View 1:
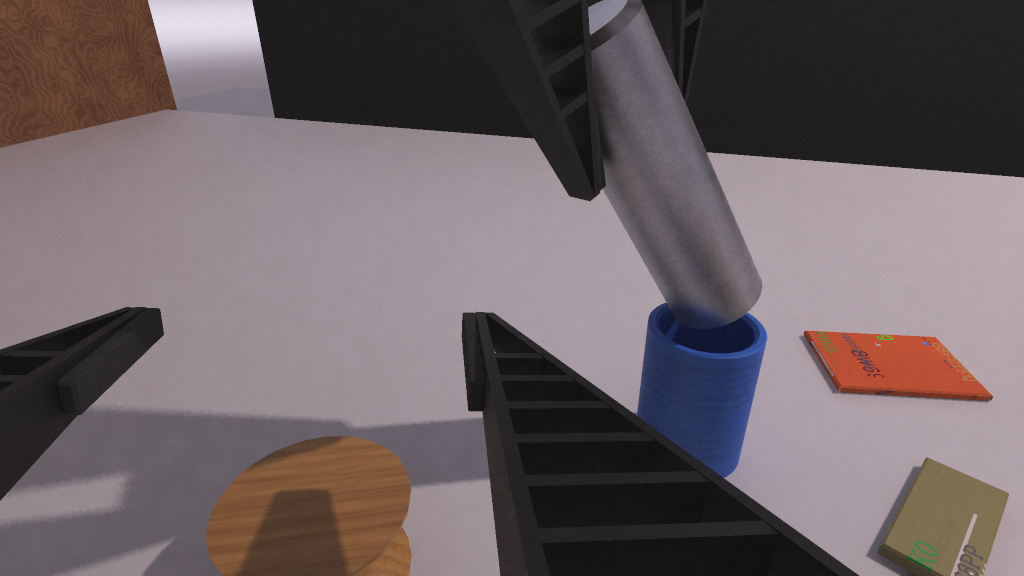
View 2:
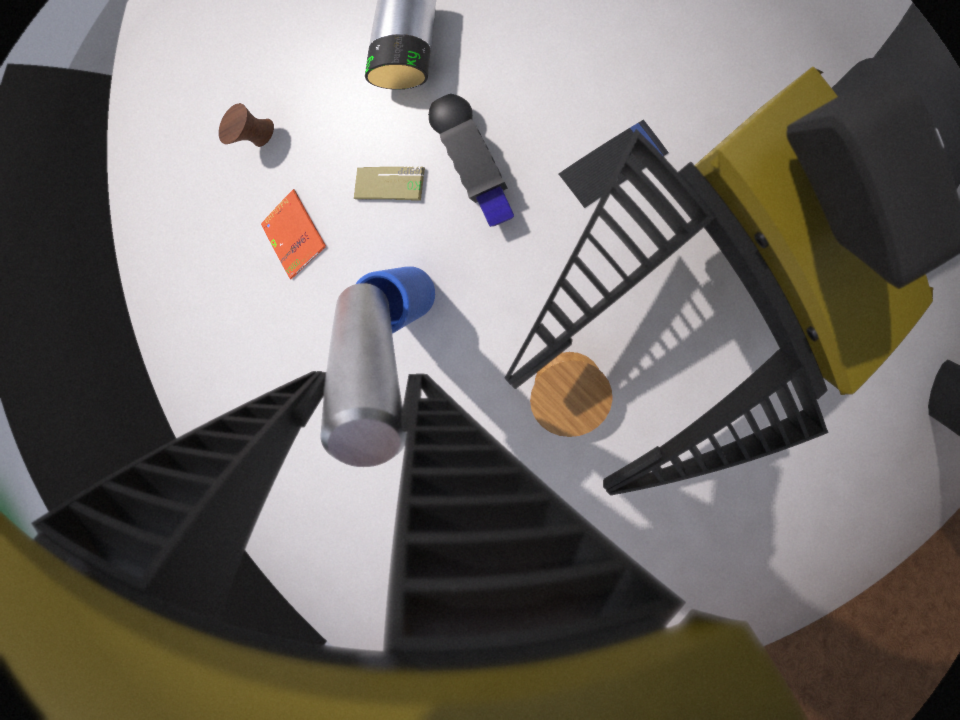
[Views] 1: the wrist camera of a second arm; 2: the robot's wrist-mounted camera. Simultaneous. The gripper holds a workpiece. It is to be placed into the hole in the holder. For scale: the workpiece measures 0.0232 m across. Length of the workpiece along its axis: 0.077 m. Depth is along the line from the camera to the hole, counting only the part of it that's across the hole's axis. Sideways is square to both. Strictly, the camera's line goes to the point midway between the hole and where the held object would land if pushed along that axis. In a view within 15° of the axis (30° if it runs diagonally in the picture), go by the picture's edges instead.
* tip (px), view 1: (717, 300)
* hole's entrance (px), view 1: (706, 325)
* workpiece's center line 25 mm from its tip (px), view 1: (682, 228)
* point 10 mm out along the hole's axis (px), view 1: (712, 290)
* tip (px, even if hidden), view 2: (362, 305)
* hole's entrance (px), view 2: (378, 304)
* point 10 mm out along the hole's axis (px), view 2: (367, 308)
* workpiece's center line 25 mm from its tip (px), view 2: (361, 336)
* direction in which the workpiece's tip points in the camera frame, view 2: [-0.27, -0.58, 0.76]
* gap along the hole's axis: 5.2 mm
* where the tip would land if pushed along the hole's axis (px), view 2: (367, 304)
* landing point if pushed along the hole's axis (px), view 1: (714, 317)
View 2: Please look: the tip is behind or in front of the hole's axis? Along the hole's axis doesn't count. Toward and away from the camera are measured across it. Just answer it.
behind
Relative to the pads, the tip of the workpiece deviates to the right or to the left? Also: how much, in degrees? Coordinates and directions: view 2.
left, 10 degrees
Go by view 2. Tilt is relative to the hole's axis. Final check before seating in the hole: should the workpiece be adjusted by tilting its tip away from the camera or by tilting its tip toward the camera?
It should be adjusted by tilting its tip 19° toward the camera.
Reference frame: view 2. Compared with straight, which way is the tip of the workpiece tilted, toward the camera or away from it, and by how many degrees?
Away from the camera, 19°
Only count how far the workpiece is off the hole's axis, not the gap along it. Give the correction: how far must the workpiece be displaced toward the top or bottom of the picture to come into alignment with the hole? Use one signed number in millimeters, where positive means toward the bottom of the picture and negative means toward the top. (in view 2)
+1.7 mm
